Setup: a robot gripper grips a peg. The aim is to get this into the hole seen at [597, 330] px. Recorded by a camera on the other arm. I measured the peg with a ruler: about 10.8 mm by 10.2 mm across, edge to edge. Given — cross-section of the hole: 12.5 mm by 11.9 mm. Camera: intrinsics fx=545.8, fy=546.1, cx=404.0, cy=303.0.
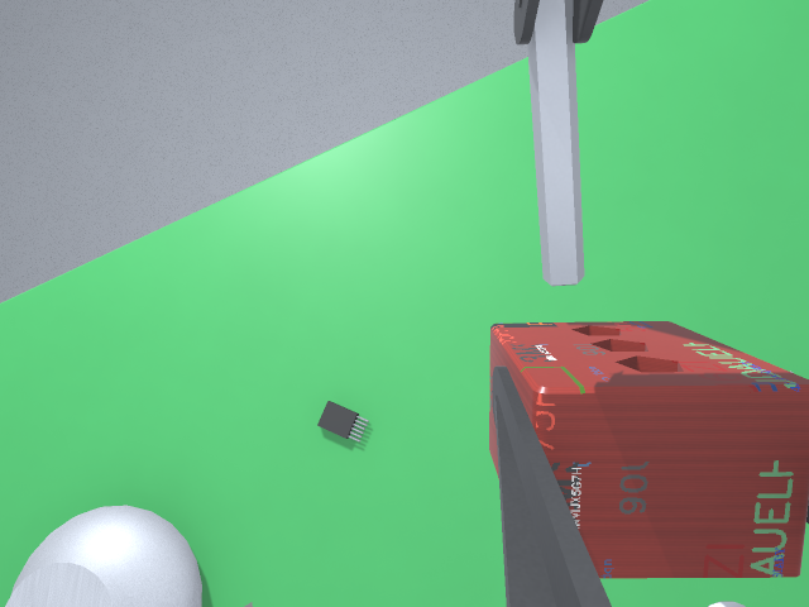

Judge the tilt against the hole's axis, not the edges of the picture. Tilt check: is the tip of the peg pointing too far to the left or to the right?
right
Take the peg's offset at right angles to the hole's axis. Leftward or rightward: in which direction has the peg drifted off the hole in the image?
Leftward
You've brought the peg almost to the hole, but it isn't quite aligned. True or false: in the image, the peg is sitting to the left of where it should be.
True
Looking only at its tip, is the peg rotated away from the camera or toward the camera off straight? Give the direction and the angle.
Away from the camera, 11°
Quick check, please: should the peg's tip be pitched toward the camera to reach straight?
Yes
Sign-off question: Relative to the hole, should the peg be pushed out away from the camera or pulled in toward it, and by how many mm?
In toward the camera, 7.8 mm
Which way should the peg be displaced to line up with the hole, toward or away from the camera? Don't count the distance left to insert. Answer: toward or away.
toward
